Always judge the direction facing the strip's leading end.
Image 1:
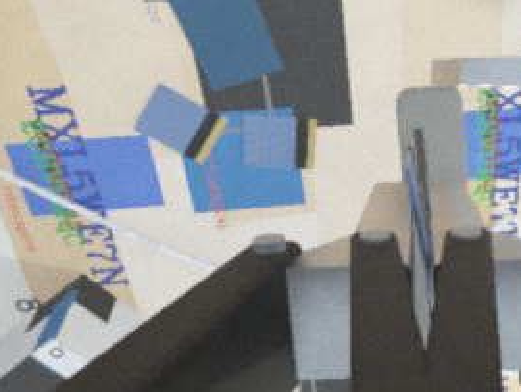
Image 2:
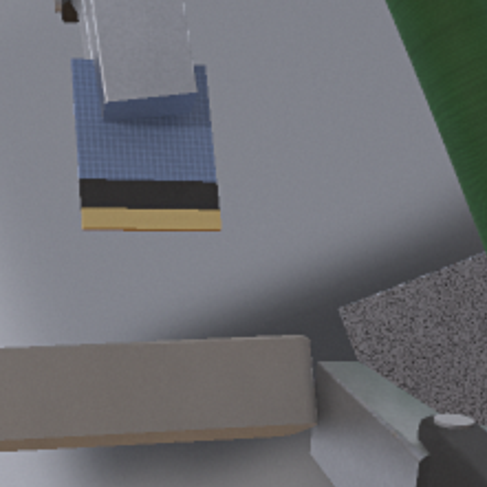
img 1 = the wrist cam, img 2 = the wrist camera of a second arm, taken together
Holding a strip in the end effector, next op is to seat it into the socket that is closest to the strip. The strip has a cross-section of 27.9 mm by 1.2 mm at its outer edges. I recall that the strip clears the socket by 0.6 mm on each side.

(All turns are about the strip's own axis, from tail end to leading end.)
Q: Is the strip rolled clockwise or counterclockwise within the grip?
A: Clockwise
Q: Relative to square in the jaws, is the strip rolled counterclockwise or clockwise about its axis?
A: Clockwise
